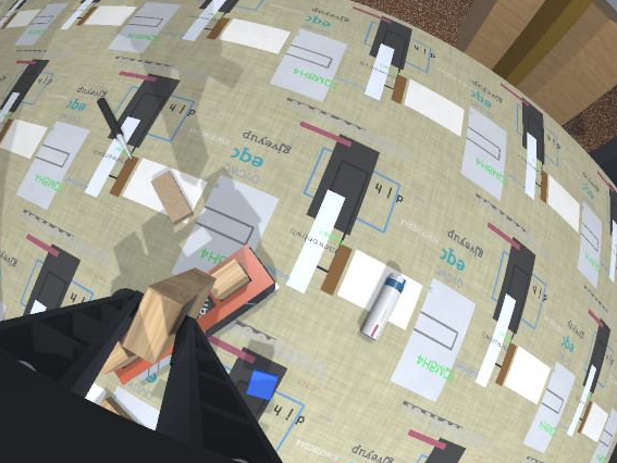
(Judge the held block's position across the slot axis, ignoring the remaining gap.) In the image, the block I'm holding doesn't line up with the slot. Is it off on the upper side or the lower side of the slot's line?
upper
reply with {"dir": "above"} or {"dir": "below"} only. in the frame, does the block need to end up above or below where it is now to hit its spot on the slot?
{"dir": "below"}
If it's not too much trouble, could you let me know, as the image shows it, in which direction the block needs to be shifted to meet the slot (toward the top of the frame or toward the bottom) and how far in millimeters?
Toward the bottom of the frame, 9.2 mm
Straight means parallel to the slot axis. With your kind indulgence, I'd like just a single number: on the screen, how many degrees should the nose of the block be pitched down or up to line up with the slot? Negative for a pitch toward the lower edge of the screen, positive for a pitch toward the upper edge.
-12°
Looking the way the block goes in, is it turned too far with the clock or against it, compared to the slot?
Against it
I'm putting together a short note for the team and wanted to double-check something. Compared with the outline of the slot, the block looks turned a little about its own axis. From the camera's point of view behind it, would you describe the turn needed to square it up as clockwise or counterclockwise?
Clockwise
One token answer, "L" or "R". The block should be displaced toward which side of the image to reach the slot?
L
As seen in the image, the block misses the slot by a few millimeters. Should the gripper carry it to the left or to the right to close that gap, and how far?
To the left, 13.7 mm
